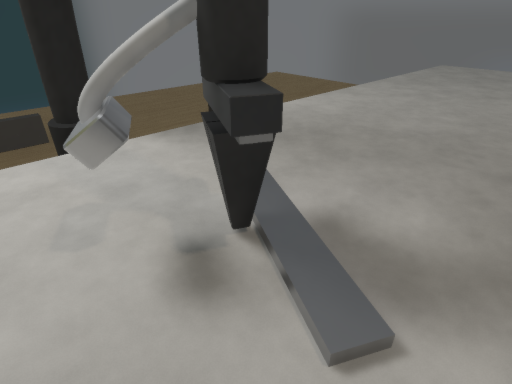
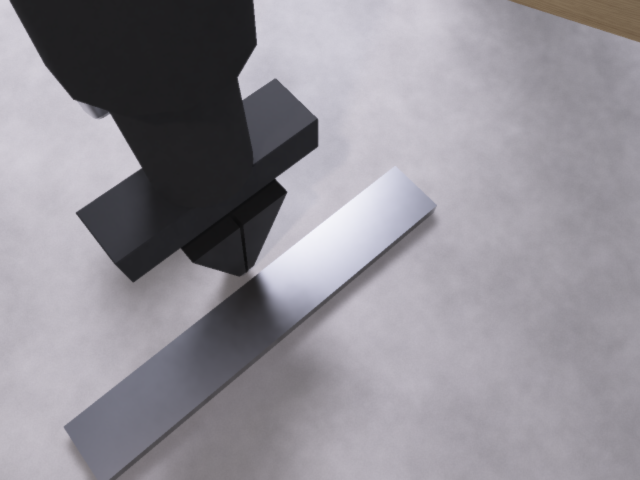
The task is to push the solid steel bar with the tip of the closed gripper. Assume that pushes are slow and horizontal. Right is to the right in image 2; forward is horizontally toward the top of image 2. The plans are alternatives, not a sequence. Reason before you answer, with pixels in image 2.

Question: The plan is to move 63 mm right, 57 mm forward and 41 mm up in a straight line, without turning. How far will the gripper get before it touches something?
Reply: Path of the gripper's tip: [239, 263] to [332, 159]
Height above the table: 6 mm to 47 mm
Nothing is in the way.
Answer: All the way

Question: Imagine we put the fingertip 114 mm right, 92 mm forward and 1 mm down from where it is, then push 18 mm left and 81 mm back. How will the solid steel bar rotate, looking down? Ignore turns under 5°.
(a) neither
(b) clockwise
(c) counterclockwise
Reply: Center of mass: [266, 309]
Path: [397, 149] to [378, 248]
Looking along the push, its line passes 64 mm left of the center of mass.
Pushing on the left turns it clockwise.
Answer: b

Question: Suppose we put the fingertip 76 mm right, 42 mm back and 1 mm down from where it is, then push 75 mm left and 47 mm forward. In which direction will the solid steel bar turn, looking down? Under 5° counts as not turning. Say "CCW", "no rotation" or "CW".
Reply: Center of mass: [266, 309]
Path: [351, 323] to [242, 255]
Looking along the push, its line passes 22 mm right of the center of mass.
Pushing on the right turns it counterclockwise.
Answer: CCW

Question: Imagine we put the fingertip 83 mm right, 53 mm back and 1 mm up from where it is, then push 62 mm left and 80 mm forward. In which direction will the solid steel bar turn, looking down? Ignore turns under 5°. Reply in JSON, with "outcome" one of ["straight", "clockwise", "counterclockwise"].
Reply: Center of mass: [266, 309]
Path: [363, 340] to [271, 227]
Looking along the push, its line passes 37 mm right of the center of mass.
Pushing on the right turns it counterclockwise.
Answer: {"outcome": "counterclockwise"}

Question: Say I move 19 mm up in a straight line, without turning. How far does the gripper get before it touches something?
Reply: Path of the gripper's tip: [239, 263] to [235, 252]
Height above the table: 6 mm to 25 mm
Nothing is in the way.
Answer: All the way
